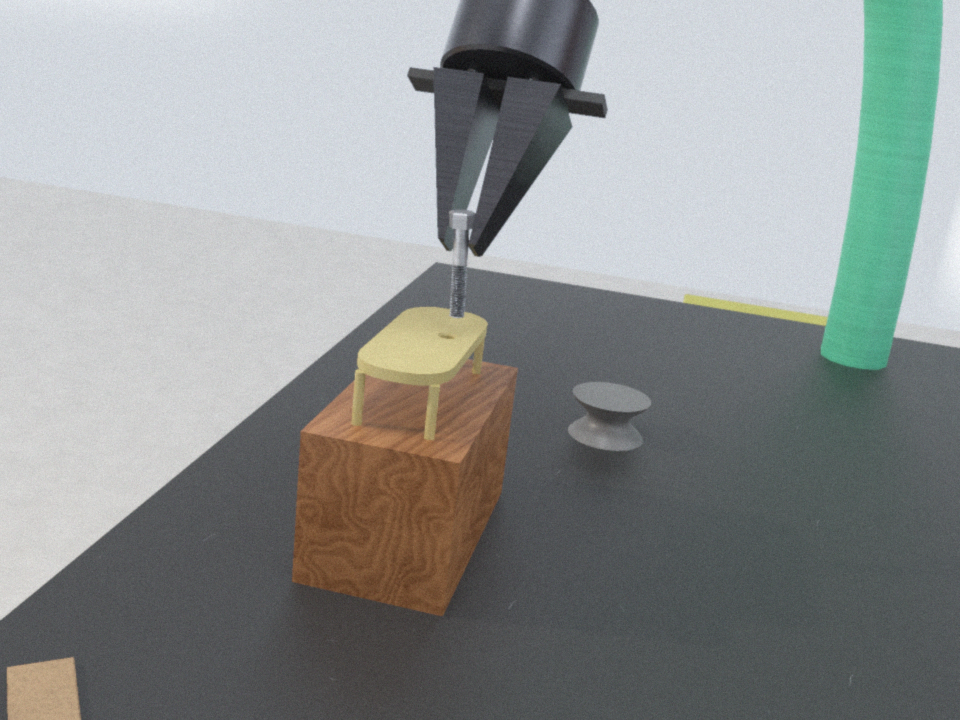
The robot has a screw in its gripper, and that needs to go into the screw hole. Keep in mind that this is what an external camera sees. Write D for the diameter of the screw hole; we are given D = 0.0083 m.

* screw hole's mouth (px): [447, 335]
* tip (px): [456, 316]
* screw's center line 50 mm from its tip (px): [462, 221]
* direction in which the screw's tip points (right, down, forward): [-0.06, 0.94, 0.32]
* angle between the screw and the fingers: 33°
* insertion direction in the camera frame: [-0.11, 0.94, 0.33]
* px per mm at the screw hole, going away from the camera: 0.6
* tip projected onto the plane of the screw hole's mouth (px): [454, 336]
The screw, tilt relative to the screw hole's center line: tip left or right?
right
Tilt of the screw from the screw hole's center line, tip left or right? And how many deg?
right, 3°
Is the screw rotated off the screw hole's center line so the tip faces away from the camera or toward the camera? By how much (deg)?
0°
